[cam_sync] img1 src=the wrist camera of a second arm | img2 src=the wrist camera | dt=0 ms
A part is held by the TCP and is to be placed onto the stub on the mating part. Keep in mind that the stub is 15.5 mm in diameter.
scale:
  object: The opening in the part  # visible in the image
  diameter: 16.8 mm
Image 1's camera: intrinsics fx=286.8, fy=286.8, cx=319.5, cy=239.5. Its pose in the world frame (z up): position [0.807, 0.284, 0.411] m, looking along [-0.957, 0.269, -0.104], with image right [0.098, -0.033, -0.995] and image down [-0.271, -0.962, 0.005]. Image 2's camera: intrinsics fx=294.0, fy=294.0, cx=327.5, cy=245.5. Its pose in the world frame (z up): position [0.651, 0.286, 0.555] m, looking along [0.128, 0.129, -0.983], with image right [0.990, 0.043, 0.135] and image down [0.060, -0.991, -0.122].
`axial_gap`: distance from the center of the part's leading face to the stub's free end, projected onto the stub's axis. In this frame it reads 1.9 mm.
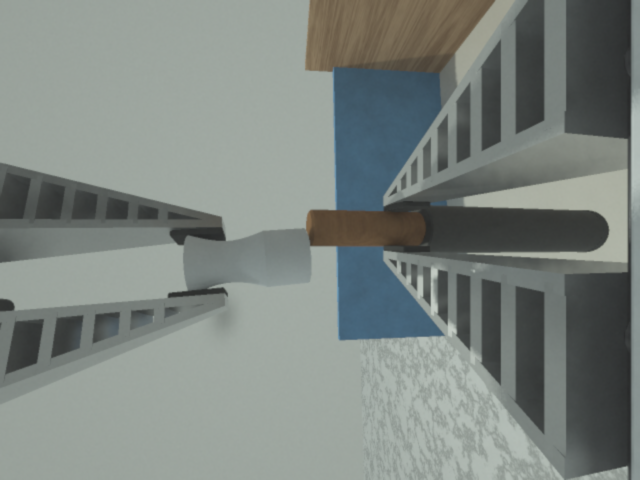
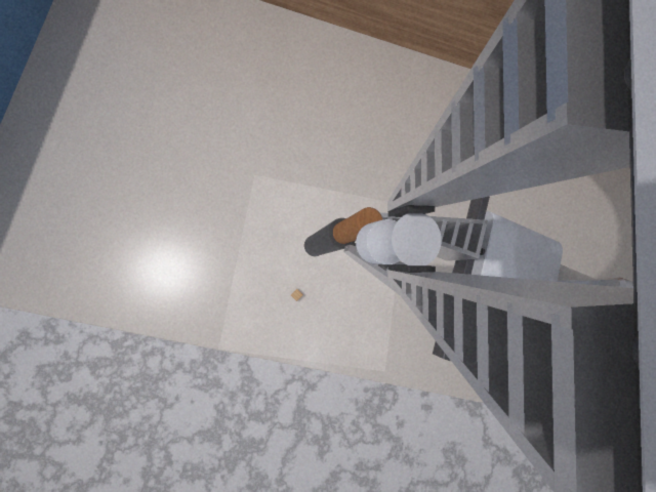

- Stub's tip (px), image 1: (308, 227)
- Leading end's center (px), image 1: (306, 255)
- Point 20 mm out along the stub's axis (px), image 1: (259, 227)
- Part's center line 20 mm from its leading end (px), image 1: (254, 259)
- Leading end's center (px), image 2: (375, 243)
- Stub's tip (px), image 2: (370, 220)
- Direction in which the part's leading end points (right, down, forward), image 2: [-0.22, 0.02, 0.97]
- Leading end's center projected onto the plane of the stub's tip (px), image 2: (373, 243)
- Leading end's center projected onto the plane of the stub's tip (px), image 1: (311, 255)
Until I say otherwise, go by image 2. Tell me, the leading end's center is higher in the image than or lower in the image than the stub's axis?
Lower
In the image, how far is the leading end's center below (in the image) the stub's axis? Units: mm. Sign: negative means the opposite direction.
12.2
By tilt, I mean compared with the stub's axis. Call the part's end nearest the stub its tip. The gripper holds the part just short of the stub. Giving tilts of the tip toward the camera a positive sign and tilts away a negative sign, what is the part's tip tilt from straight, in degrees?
-3°
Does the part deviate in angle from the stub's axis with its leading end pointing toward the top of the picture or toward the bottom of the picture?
Up
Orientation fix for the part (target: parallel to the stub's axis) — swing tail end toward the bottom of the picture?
No
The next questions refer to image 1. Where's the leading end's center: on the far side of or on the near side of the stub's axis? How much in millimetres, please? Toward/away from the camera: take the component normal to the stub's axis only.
Near side, 5.5 mm
